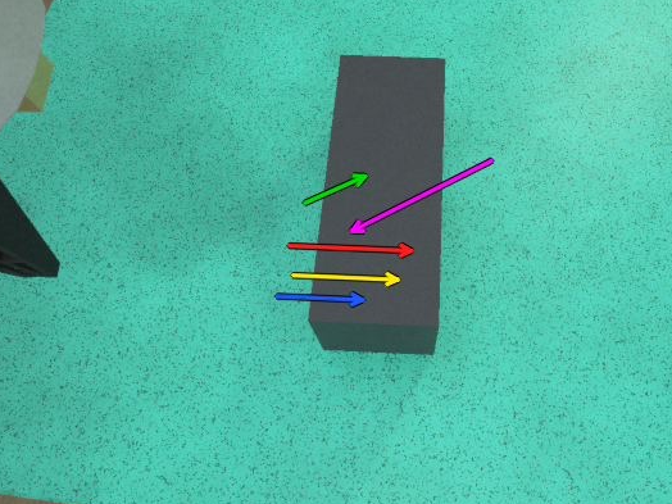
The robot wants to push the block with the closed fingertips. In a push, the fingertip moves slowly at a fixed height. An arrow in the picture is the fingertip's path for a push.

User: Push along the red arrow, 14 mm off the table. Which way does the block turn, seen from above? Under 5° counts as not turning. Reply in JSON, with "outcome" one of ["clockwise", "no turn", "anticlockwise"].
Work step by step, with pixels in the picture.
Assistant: The push goes from (289, 245) to (411, 250).
In the picture, it goes mostly right.
The center of mass is at (385, 201). Projected to the push's height, it's at (386, 211).
The push's line passes below the center of mass.
Pushing right, below the center of mass, turns it counterclockwise.
Answer: {"outcome": "anticlockwise"}
